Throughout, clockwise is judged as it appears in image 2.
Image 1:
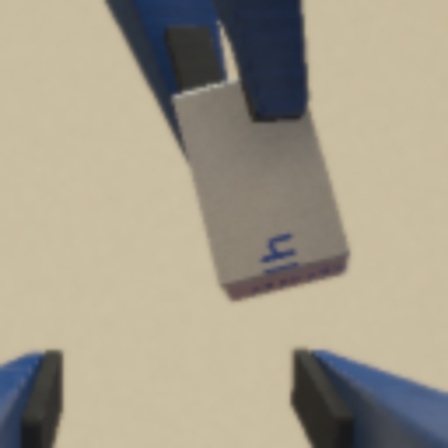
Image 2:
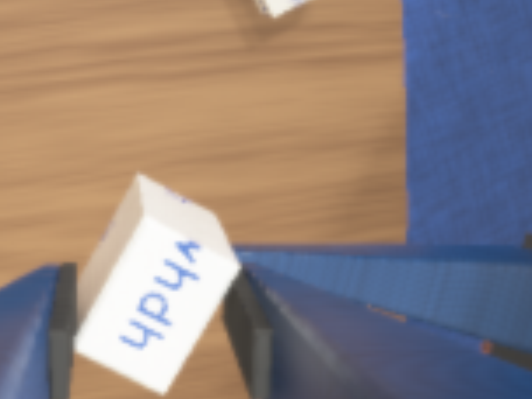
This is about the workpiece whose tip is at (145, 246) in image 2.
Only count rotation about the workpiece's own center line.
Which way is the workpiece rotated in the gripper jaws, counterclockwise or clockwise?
Clockwise

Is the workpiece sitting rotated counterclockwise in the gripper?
No
